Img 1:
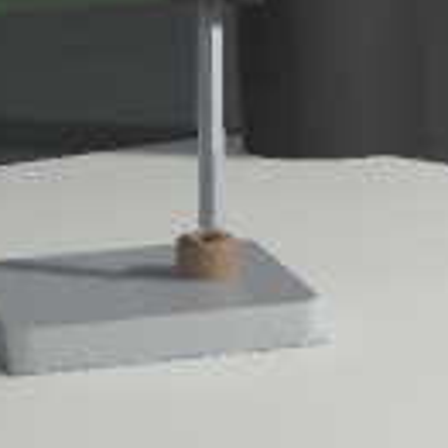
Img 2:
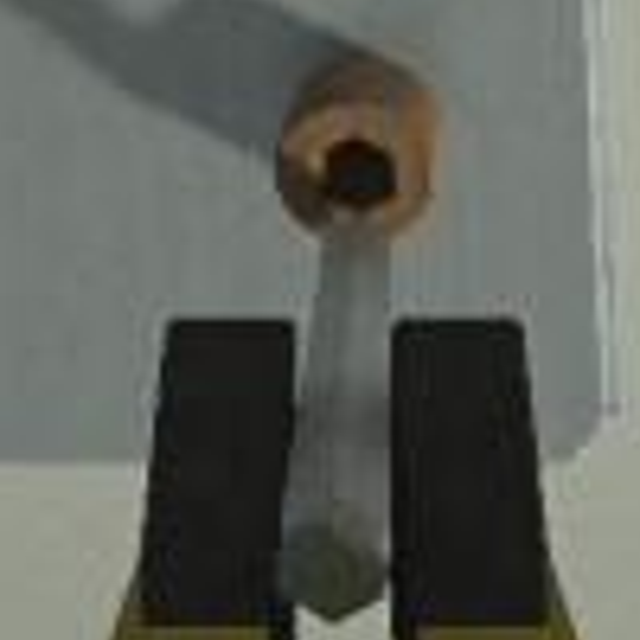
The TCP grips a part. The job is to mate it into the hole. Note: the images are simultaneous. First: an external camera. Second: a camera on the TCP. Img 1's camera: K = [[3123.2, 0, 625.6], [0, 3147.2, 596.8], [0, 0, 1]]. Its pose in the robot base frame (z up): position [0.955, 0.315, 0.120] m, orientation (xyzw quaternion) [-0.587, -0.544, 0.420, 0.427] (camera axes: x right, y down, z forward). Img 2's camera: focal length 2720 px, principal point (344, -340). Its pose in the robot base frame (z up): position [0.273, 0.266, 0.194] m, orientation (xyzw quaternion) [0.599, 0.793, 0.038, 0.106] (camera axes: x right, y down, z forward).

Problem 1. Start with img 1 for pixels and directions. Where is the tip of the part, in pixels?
(211, 229)
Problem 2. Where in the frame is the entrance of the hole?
(204, 237)
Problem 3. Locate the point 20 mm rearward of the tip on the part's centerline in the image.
(210, 124)
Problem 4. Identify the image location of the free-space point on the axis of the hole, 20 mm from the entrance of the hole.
(199, 135)
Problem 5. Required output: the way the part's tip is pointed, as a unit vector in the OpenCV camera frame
[0.00, 1.00, 0.03]
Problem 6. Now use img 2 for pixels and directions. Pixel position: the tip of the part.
(356, 251)
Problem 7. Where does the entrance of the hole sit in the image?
(353, 175)
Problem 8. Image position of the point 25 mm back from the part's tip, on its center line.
(351, 324)
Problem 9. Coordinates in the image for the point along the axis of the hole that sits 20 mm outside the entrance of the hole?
(316, 318)
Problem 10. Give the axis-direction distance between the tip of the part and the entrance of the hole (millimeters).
2.6
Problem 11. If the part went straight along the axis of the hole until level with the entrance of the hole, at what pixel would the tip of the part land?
(361, 234)
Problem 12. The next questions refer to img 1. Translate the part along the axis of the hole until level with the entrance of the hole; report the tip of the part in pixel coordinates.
(211, 242)
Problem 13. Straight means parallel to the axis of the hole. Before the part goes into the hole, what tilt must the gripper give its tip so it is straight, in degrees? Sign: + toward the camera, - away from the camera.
-18.5°
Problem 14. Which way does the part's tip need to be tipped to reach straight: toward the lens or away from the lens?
Away from the lens, by 18.5°.
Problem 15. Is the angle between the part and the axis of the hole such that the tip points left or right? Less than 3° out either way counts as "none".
none
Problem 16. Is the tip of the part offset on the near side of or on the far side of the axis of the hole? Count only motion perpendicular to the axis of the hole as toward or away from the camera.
Near side
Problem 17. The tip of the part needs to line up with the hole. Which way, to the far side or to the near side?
Far side
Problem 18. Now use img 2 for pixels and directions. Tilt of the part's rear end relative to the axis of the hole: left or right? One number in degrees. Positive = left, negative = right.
-1.5
